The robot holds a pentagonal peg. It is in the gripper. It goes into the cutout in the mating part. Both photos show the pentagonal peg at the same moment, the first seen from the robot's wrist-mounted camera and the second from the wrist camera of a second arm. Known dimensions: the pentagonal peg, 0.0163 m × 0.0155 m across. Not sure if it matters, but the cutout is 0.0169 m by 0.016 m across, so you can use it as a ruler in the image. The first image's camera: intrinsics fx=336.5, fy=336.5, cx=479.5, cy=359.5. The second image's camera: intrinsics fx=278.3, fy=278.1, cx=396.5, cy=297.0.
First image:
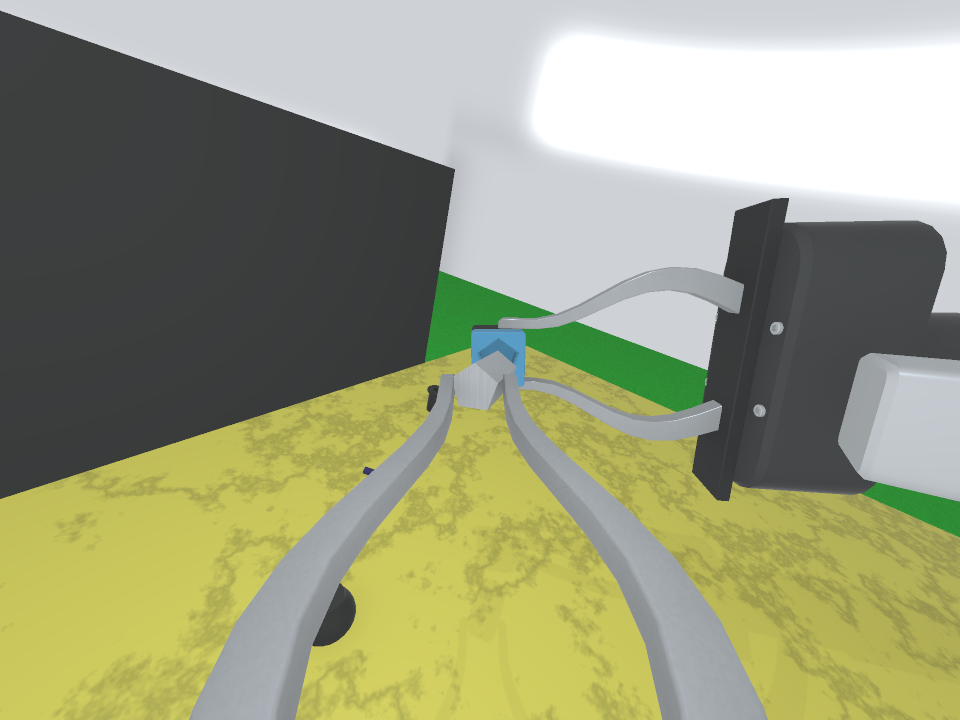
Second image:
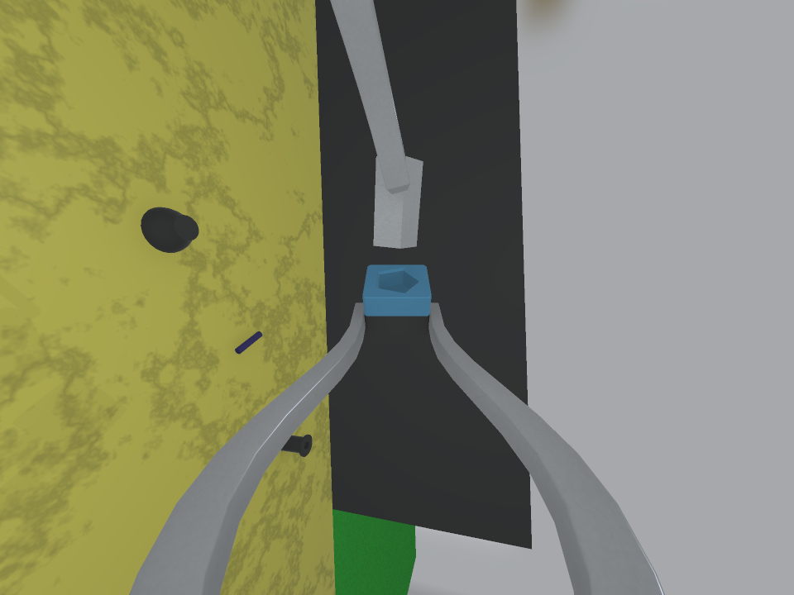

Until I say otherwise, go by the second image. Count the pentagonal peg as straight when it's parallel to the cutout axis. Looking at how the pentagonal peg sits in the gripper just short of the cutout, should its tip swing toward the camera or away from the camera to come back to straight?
Its tip should swing 18.4° away from the camera.

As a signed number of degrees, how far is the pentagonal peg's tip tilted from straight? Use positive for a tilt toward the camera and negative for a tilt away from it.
+18.4°

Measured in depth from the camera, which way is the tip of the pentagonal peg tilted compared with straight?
Toward the camera

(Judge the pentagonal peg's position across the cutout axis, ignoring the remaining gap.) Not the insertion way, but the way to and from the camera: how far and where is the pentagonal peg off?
1.4 mm too far from the camera

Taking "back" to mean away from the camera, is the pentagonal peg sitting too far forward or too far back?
too far back

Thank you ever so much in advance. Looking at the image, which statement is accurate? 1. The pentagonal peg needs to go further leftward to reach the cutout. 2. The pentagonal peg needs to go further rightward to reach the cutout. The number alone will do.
2

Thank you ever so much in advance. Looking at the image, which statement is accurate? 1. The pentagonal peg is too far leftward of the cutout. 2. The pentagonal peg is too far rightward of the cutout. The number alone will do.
1

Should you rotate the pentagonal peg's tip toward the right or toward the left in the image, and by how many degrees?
Toward the right, 3.4°

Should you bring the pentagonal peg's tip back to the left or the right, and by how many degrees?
The right, 3.4°
